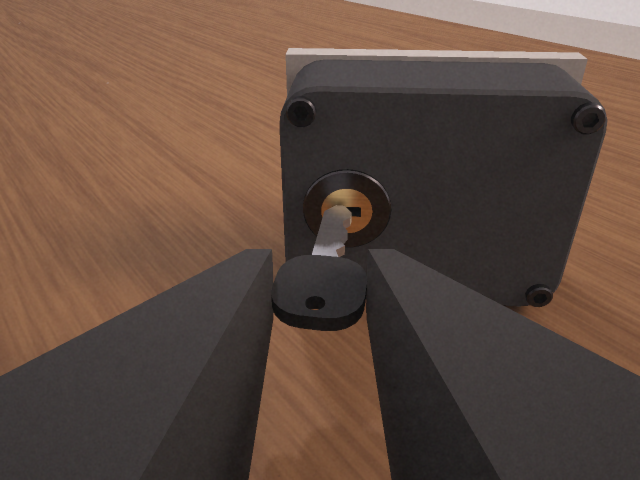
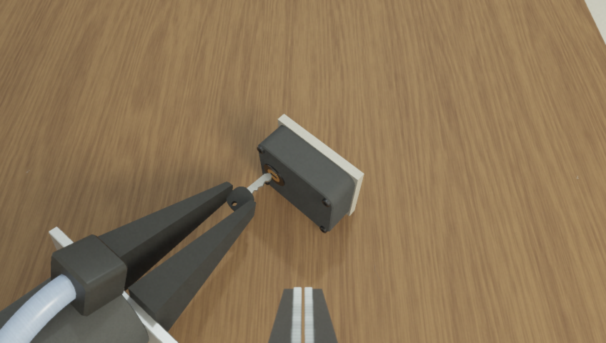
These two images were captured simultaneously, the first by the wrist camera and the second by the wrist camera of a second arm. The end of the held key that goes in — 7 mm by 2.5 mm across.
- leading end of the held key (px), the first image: [340, 209]
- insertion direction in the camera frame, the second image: [0.67, -0.64, 0.36]
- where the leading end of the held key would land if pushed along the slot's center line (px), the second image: [272, 173]
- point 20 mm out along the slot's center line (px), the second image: [255, 192]
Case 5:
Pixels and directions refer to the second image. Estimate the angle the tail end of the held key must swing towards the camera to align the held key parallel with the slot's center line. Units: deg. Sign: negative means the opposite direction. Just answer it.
6
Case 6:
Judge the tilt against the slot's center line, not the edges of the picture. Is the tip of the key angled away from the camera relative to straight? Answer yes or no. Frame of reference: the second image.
no
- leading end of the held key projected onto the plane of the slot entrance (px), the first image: [340, 207]
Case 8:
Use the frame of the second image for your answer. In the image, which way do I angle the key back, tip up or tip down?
Tip up
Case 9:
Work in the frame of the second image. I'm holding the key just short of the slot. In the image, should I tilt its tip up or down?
Up
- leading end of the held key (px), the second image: [270, 174]
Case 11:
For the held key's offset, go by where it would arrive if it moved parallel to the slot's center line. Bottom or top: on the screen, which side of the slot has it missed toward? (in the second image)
top
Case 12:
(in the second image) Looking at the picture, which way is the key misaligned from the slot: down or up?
Up
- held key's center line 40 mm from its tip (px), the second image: [230, 207]
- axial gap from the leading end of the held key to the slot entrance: 1.4 mm
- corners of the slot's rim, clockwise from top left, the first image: [332, 206], [361, 207], [360, 216], [332, 215]
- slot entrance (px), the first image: [346, 211]
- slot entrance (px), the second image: [273, 175]
